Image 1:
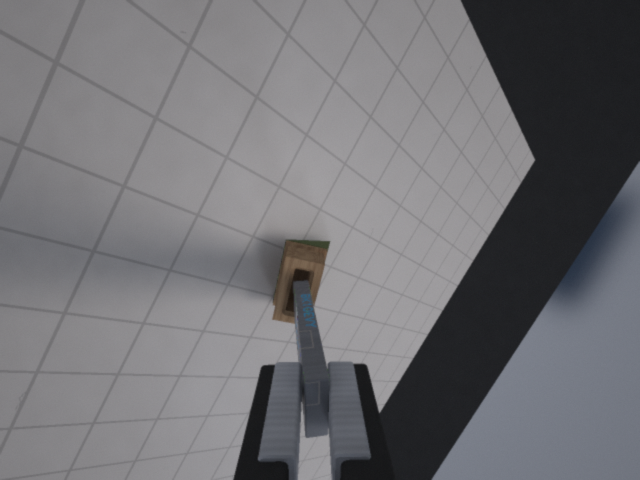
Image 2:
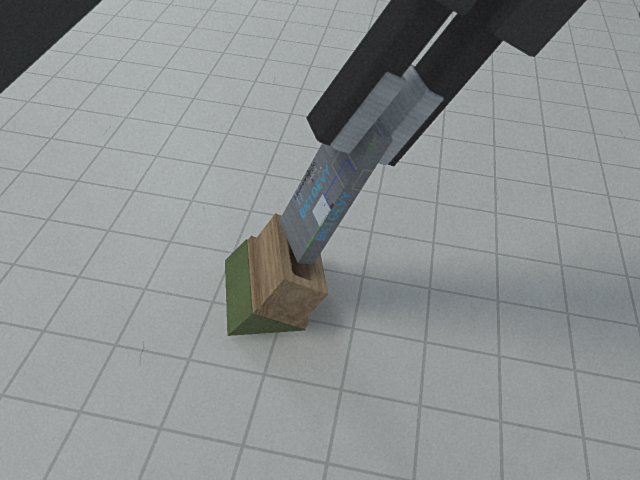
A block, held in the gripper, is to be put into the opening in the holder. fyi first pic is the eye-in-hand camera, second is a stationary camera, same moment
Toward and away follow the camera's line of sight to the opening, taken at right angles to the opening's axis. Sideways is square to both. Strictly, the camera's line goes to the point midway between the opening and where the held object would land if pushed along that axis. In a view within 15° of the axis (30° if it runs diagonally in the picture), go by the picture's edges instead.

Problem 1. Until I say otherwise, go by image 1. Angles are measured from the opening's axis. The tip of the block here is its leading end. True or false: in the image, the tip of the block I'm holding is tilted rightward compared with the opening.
False
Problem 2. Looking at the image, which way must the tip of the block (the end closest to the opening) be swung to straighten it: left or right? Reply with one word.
right
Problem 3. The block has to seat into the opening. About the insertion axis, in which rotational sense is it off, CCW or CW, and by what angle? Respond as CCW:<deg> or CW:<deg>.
CCW:13
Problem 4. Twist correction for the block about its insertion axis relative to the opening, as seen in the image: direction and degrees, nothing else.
clockwise 13°
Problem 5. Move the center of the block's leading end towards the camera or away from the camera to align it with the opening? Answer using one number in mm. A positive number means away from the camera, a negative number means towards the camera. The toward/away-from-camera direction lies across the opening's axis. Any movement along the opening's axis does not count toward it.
-4.4
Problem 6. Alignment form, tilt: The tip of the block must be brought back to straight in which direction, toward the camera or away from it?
The tip must be brought back 2° away from the camera.
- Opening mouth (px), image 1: [297, 293]
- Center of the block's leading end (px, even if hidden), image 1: [301, 301]
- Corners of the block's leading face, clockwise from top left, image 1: [294, 281], [307, 280], [307, 319], [295, 320]
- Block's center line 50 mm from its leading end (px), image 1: [310, 368]
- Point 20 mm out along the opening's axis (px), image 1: [295, 312]
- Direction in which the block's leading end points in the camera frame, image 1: [-0.14, -0.34, 0.93]
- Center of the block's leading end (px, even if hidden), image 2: [295, 242]
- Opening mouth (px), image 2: [300, 252]
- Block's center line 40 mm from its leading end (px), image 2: [336, 173]
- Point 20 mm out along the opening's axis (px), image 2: [326, 222]
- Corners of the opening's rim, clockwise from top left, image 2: [288, 227], [306, 234], [313, 278], [295, 272]
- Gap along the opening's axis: 1.2 mm
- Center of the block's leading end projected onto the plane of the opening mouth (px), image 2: [294, 243]
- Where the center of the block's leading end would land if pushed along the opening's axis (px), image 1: [301, 300]
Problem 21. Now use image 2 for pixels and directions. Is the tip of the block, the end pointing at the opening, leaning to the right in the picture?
Yes
